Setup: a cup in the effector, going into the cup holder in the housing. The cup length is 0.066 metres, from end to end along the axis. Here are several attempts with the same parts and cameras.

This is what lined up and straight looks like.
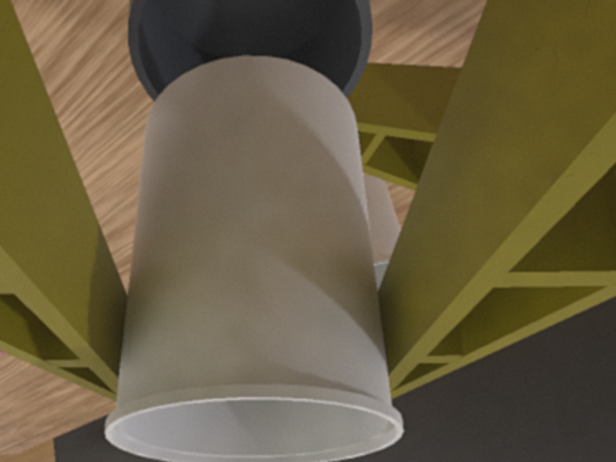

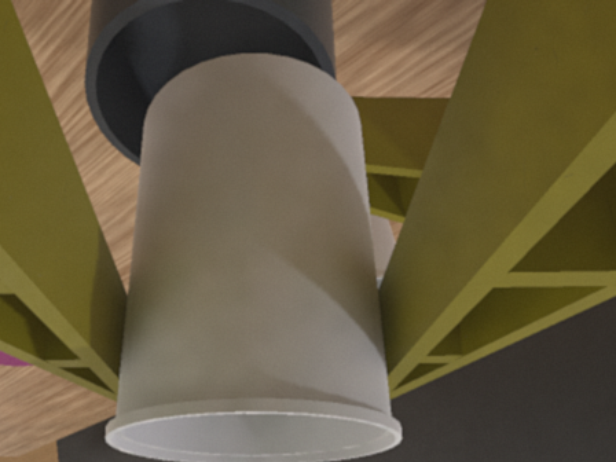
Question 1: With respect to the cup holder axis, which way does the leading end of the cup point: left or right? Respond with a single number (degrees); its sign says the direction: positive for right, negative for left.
0
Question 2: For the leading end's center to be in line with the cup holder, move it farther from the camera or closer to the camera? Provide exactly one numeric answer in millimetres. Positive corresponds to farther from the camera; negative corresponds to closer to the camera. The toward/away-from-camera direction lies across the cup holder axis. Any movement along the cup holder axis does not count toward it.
3
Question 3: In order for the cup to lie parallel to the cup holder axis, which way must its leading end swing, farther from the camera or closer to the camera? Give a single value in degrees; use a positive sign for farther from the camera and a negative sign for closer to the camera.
2
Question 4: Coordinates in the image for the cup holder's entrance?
(212, 107)
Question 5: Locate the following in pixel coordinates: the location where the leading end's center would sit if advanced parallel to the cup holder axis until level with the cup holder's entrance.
(251, 97)
